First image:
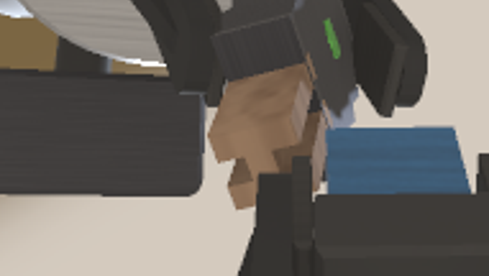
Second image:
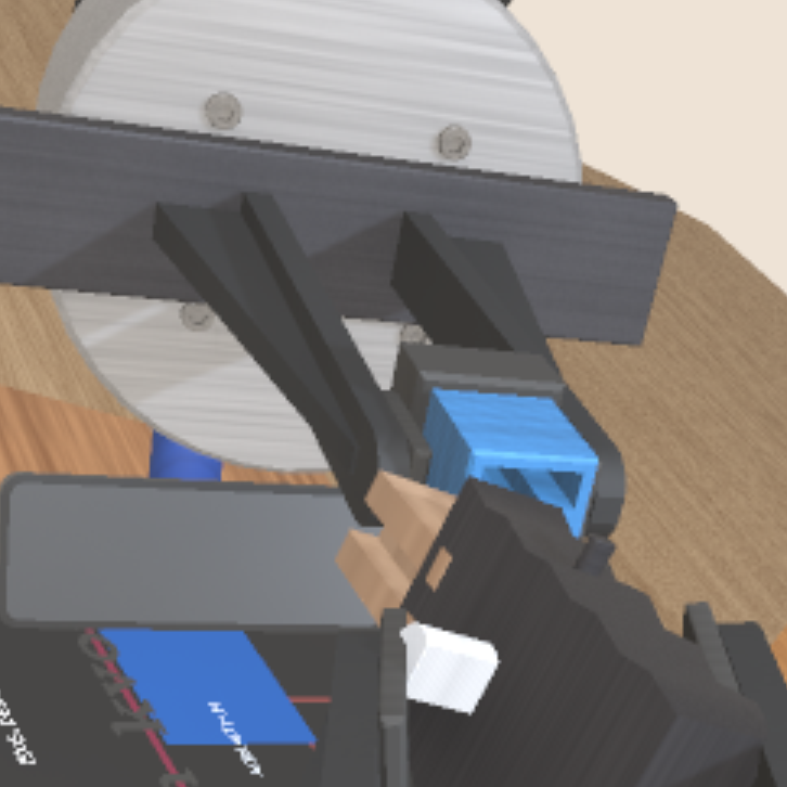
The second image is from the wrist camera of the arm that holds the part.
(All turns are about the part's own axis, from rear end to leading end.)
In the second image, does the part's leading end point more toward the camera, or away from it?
Away

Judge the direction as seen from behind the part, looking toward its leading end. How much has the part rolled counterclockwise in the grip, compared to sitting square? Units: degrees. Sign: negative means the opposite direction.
-29

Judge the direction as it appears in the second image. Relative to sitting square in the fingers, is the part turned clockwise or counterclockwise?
Clockwise

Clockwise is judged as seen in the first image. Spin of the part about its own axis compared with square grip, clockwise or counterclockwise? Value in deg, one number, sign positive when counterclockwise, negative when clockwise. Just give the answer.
+29

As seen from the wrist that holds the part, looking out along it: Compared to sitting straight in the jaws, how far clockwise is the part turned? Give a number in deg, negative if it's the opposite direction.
+29

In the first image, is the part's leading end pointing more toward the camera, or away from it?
Toward
